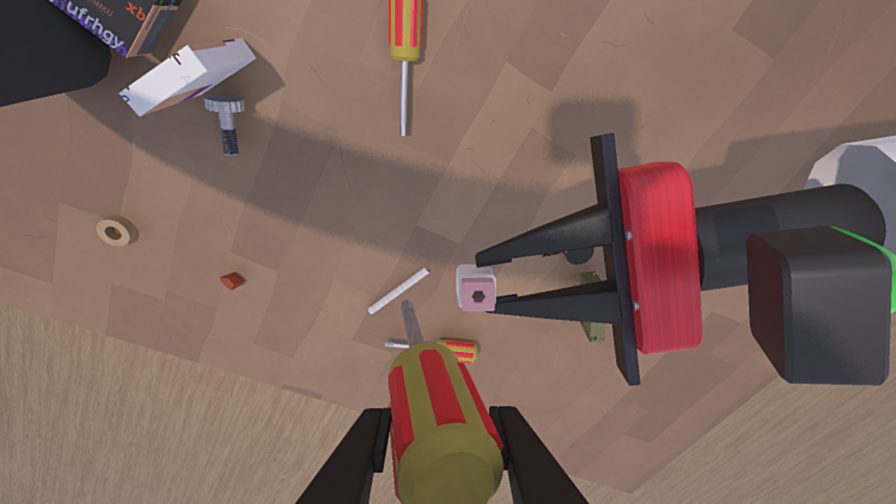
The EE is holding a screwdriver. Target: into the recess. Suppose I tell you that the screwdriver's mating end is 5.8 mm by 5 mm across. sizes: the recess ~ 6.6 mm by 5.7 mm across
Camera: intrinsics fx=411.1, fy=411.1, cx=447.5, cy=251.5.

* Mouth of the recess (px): (478, 297)
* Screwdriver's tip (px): (406, 305)
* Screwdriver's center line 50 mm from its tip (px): (420, 358)
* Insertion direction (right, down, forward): [-0.02, -0.23, 0.97]
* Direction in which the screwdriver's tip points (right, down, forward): [-0.19, -0.23, 0.96]
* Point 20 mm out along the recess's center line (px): (482, 312)
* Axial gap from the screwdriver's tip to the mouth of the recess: 10 mm
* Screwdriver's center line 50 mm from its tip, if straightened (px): (394, 359)
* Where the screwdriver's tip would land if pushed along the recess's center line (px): (408, 297)
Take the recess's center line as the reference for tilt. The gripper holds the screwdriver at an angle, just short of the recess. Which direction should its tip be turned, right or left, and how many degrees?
Right, 10 degrees
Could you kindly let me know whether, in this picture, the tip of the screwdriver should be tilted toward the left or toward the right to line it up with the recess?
The tip should be tilted toward the right.
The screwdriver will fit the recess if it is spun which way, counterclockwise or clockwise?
clockwise
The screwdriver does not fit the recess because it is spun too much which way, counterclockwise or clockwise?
counterclockwise
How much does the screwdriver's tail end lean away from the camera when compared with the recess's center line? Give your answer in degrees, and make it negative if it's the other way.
1
